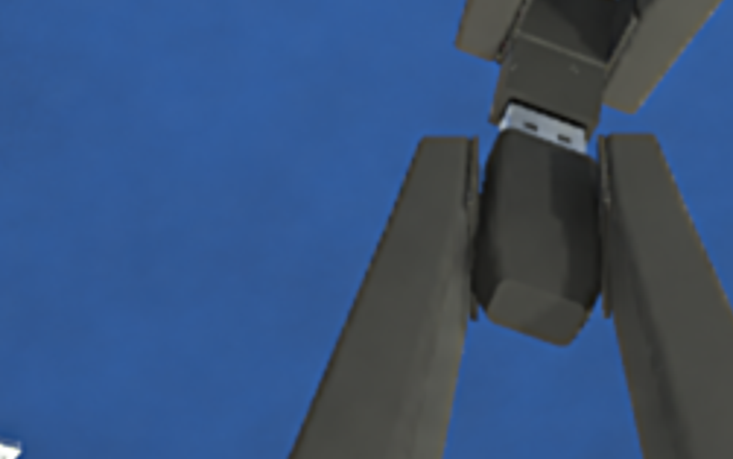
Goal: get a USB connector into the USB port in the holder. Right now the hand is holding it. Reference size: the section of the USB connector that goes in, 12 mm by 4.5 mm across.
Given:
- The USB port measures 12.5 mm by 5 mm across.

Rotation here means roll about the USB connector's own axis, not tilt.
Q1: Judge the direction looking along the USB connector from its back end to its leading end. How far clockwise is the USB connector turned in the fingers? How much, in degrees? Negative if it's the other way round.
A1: 23

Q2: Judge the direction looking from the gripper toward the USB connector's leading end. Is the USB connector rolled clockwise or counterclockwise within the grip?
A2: clockwise

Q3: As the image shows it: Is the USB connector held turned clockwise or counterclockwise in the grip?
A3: clockwise

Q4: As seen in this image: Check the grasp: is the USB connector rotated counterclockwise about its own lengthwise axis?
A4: no

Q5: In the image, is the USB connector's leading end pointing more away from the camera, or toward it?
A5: away
